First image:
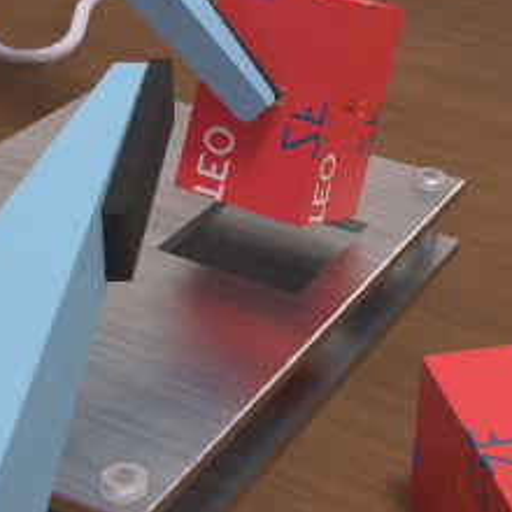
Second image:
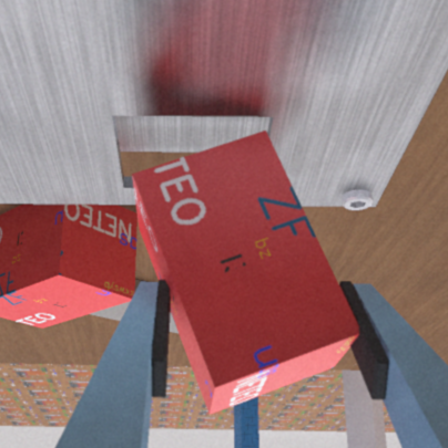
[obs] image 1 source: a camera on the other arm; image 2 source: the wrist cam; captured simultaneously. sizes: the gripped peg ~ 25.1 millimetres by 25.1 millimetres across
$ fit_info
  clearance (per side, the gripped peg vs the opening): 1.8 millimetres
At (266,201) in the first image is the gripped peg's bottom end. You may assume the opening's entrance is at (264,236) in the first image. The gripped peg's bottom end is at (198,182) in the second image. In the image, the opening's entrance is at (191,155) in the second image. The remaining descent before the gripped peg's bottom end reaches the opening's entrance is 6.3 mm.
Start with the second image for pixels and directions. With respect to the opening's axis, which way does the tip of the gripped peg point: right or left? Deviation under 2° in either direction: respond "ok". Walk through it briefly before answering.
Tip at (198,182)
30 mm back along its center line: (258,326)
If it were straight, that would be at (198,335)
The difference has a component of 61.2 px right
At about 5.7 px/mm, that's 61.2 / 5.7 = 10.7 mm
Its rear end leans asin(10.7 / 30) = 21° that way, so its tip points left
Answer: Left
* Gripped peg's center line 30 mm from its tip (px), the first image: (305,40)
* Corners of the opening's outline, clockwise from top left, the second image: (112,115), (273,117), (259,189), (123,188)
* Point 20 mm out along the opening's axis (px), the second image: (191,250)
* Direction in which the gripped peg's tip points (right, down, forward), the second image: [-0.35, -0.86, 0.36]
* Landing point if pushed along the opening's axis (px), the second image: (198,154)
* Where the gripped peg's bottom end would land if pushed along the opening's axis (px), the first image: (265,232)
